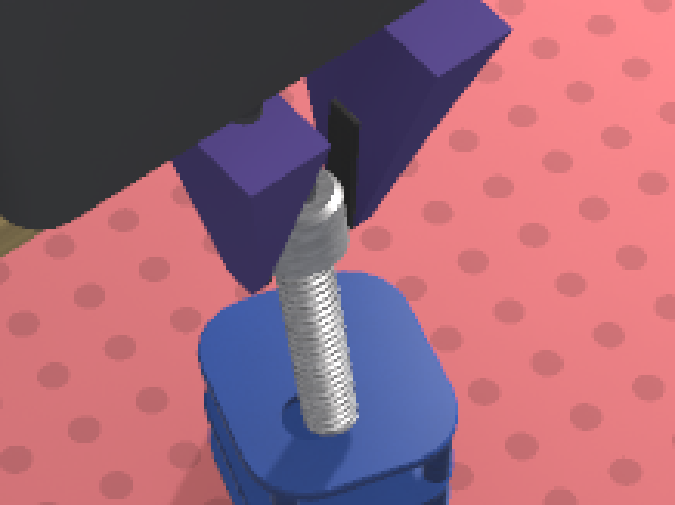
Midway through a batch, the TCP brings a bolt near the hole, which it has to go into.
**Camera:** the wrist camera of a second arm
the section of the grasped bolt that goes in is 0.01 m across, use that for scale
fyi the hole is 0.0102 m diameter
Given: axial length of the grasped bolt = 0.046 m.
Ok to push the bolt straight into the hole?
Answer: Not yet. Tilt the bolt's rear end 7° right and 10° closer to the camera, pivoting on its tip. Move the bolt 4 mm left and 2 mm farther from the camera. Then slide it straight in.

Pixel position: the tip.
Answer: (331, 416)

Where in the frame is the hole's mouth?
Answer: (309, 415)

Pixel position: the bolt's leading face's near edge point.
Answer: (331, 436)

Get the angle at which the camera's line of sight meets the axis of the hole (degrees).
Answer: 37°

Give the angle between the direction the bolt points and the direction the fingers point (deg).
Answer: 15°

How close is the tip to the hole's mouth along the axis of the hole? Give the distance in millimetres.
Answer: 2 mm

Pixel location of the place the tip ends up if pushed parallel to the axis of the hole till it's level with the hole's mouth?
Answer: (331, 424)
